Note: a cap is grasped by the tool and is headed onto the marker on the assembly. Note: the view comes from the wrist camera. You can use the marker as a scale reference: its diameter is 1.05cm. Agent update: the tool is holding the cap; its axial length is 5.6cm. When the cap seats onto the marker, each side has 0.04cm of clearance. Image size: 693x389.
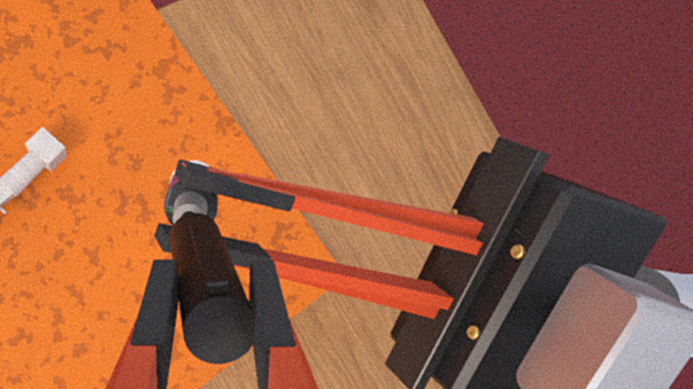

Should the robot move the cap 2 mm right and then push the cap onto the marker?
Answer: No. That move goes the wrong way. Tilt the cap's tail end 6° left, pivoting on its leading end. Shift the cap 2 mm left. Then slide it straight on.
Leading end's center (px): (194, 236)
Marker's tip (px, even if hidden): (187, 228)
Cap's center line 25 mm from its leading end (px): (203, 269)
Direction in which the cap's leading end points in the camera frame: [-0.11, -0.34, 0.93]
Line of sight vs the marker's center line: 18°
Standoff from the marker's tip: 7 mm
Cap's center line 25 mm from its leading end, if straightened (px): (191, 270)
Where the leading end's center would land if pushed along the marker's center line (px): (195, 228)
